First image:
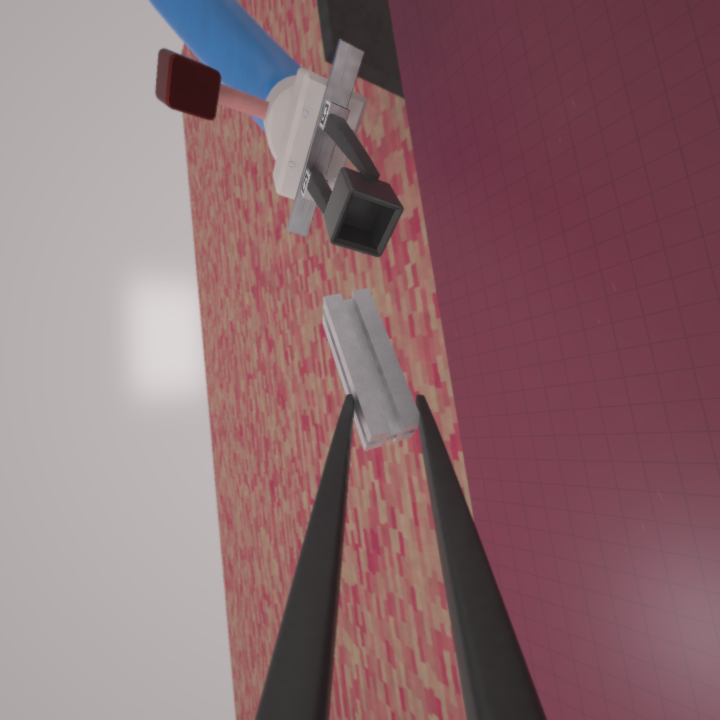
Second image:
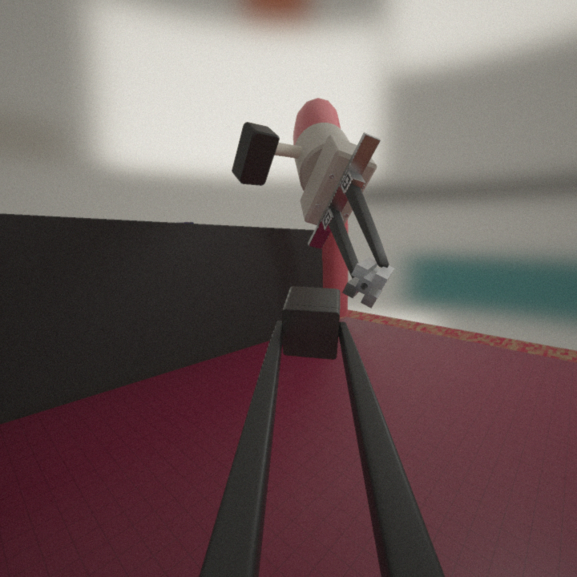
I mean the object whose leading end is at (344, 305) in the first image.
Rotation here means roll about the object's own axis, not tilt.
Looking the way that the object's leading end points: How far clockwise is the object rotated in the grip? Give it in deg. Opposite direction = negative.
8

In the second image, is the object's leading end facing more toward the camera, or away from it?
toward
